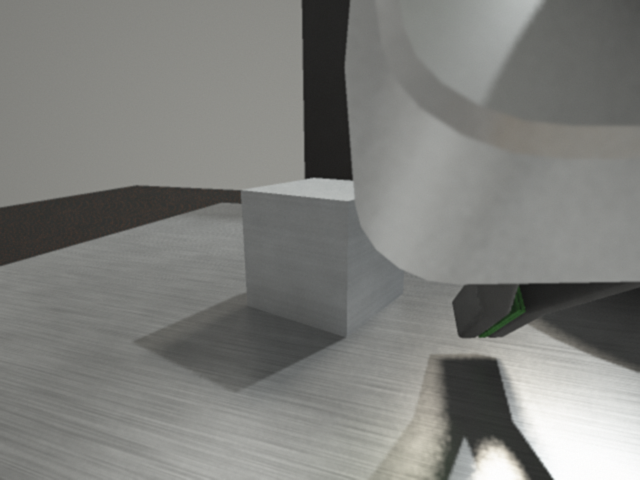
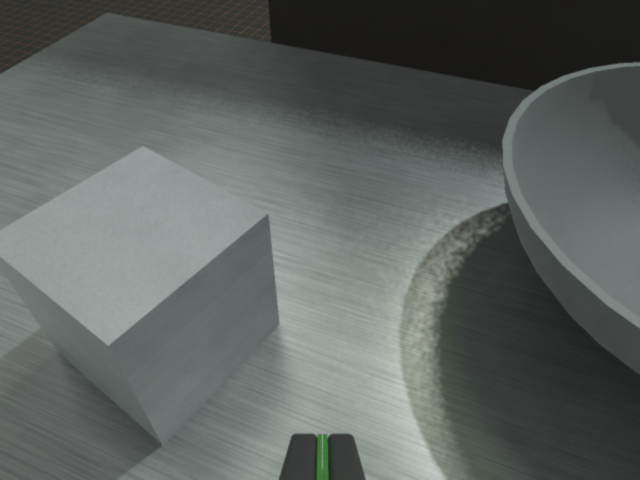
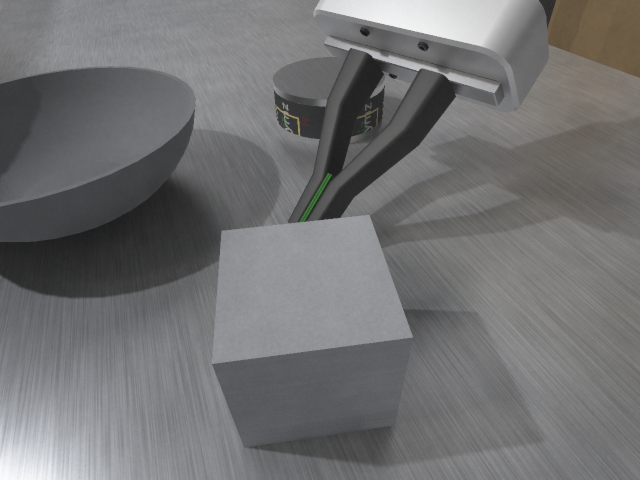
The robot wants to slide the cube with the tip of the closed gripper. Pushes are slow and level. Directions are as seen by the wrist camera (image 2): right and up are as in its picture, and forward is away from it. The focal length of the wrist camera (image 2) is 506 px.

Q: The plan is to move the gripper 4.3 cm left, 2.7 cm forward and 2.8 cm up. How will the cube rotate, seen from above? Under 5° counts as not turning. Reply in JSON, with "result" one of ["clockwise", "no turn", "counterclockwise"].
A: {"result": "no turn"}

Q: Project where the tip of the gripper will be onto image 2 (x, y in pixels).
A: [189, 339]

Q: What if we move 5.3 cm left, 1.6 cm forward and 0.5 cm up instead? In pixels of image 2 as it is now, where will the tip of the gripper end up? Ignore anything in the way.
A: [148, 420]

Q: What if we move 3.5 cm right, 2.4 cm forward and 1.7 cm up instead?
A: [430, 374]

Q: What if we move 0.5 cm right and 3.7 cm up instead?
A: [339, 326]

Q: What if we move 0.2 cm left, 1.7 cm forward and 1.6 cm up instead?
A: [317, 384]
